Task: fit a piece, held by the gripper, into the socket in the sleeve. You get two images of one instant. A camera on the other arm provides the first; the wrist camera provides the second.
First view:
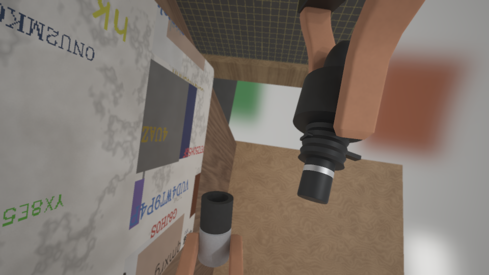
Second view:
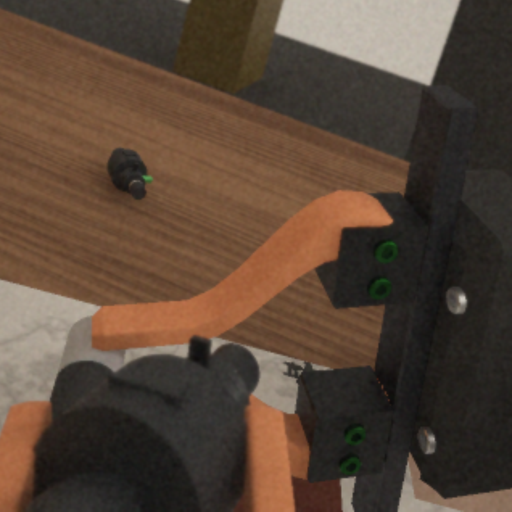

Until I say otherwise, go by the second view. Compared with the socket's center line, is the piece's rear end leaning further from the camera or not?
no
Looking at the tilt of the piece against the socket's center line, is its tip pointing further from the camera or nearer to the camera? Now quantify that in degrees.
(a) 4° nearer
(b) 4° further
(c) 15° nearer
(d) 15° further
d
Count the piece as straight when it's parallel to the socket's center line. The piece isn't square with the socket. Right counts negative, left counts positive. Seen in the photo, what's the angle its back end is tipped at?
25°
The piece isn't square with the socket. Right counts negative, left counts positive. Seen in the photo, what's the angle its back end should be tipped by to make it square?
-25°
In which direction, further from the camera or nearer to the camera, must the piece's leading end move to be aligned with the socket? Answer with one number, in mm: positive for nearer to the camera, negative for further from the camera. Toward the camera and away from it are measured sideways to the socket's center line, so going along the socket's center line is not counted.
-26.0
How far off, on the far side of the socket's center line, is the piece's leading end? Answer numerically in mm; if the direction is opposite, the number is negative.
-26.0
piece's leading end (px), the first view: (311, 199)
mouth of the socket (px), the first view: (217, 197)
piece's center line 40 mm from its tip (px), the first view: (341, 69)
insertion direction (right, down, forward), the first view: [-0.08, 0.98, 0.15]
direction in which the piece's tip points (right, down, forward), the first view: [-0.31, 0.91, -0.29]
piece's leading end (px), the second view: (235, 369)
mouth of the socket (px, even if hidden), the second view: (76, 435)
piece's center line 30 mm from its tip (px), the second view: (127, 488)
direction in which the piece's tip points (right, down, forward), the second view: [0.33, -0.02, 0.94]
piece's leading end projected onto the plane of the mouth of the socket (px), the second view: (233, 316)
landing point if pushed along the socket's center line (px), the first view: (306, 241)
